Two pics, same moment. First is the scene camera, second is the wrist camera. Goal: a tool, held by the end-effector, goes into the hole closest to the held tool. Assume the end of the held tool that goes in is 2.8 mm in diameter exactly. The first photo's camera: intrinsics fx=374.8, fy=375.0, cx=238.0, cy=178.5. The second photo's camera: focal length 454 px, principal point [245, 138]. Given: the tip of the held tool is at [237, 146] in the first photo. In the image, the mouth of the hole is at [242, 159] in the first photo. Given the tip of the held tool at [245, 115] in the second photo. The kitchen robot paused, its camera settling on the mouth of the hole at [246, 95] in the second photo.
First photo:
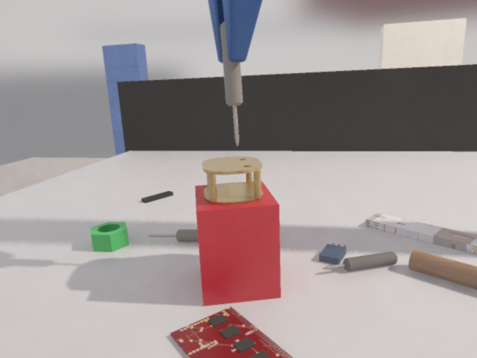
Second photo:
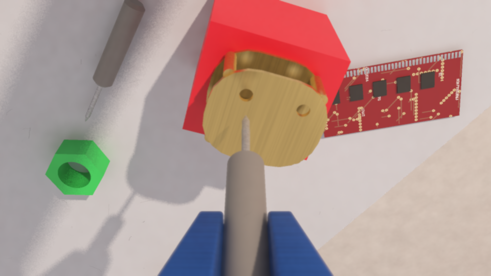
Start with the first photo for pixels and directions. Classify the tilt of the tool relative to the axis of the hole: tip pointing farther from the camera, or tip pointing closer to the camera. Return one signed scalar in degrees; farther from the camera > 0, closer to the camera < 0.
0.5
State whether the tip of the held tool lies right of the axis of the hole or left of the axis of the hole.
left
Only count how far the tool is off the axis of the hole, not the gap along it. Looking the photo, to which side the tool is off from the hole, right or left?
Left
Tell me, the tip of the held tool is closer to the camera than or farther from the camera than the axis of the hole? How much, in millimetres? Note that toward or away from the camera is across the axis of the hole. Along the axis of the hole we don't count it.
1 mm closer
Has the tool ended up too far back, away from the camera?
No
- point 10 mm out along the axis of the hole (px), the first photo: [242, 145]
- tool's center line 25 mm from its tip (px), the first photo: [235, 111]
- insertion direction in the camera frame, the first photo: [0.04, 0.97, 0.25]
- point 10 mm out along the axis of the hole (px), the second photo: [246, 107]
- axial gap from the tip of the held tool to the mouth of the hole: 10 mm
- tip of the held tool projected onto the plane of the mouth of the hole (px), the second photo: [245, 103]
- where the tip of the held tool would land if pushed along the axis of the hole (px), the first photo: [238, 159]
